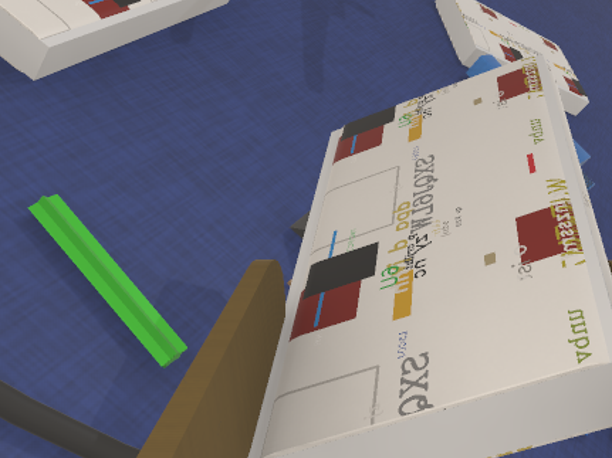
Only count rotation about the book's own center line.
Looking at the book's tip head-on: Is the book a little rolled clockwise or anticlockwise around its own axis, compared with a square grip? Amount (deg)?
clockwise, 23 deg
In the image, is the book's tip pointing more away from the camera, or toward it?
away
